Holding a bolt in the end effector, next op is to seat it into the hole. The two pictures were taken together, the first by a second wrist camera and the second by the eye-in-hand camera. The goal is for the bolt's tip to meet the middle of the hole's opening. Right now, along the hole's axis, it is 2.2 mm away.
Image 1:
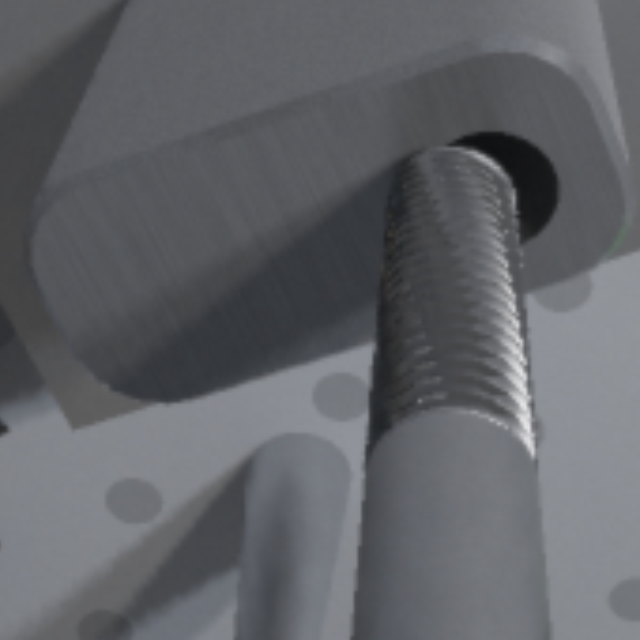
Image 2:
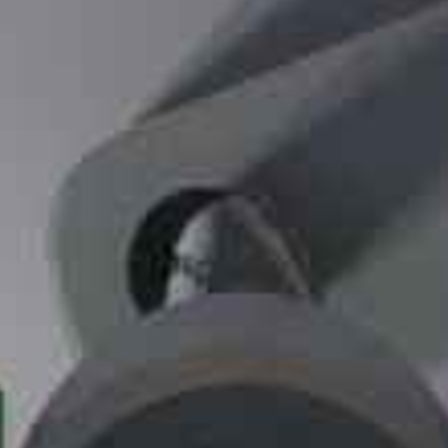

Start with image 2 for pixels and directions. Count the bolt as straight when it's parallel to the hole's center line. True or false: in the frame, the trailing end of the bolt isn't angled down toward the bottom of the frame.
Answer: False
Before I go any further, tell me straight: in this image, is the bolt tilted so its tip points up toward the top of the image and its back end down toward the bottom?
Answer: Yes
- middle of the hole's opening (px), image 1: (490, 192)
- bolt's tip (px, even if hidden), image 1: (451, 202)
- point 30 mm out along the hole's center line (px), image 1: (496, 351)
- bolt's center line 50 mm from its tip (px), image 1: (451, 471)
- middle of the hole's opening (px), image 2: (201, 267)
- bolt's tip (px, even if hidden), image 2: (244, 268)
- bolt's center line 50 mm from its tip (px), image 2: (244, 392)
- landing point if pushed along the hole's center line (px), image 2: (243, 266)
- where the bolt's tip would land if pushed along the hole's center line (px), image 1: (451, 192)
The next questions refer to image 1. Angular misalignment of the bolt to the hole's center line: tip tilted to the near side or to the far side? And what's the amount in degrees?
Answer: far side, 5°
